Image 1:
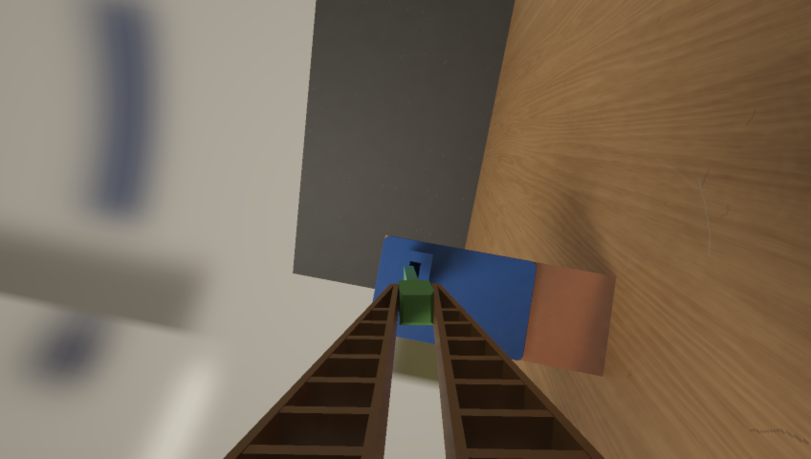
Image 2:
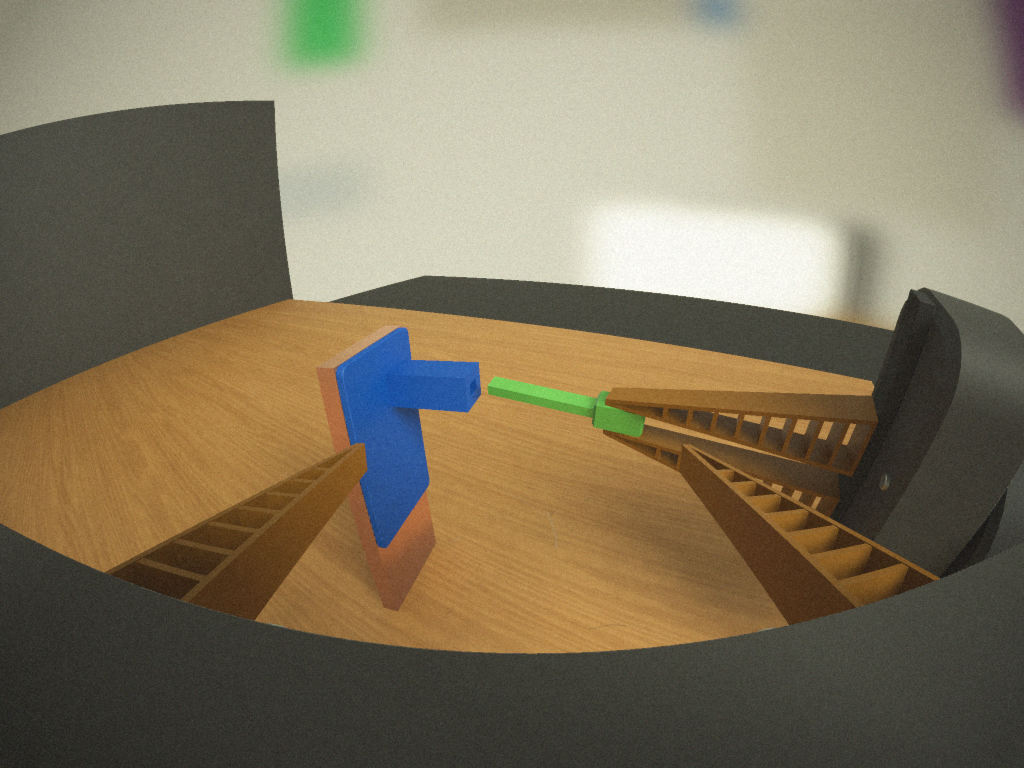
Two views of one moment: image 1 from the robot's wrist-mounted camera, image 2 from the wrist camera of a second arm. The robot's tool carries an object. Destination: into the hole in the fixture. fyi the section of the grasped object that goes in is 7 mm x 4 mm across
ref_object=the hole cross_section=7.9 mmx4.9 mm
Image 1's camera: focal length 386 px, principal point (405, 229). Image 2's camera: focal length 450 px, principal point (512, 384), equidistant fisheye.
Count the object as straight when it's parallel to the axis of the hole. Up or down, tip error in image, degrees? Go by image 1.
Up 9°
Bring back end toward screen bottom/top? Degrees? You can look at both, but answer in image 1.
Toward screen top, 9°
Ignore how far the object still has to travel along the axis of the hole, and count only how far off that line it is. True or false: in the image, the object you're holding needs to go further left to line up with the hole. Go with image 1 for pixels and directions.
False
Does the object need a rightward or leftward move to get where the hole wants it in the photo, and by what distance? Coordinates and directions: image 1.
Rightward, 2.2 mm
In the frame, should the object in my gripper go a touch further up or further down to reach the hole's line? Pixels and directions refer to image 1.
up
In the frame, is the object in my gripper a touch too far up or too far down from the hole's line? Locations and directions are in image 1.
down
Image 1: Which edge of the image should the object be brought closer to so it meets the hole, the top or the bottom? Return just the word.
top
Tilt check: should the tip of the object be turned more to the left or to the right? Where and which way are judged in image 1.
right
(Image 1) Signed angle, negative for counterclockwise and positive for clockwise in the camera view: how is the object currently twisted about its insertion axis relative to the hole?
-10°
